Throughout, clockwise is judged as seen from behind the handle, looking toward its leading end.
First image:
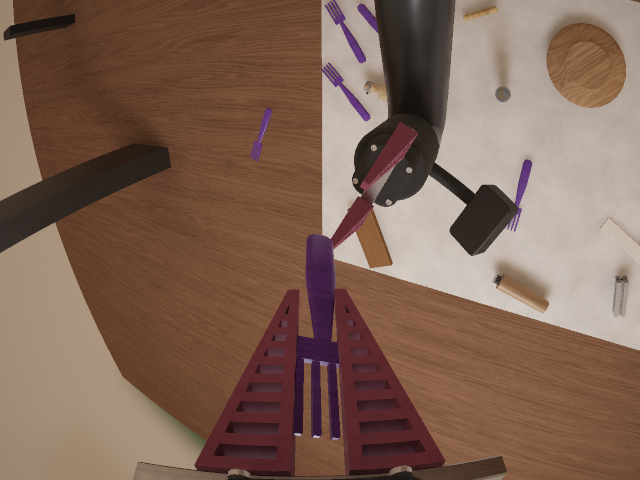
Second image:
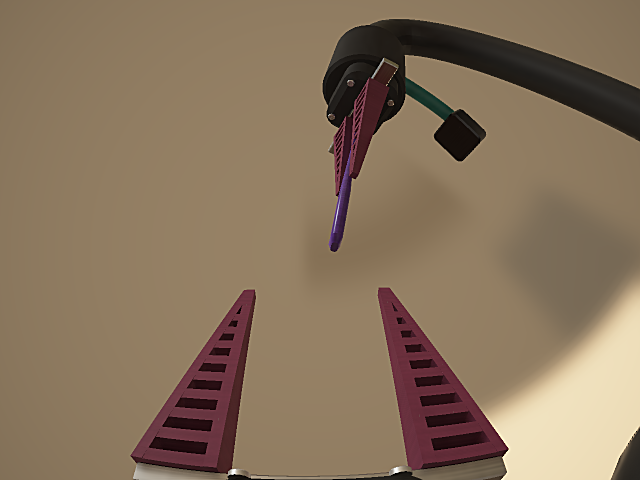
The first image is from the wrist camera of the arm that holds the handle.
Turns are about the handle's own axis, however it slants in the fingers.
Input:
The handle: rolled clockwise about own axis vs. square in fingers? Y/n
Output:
yes
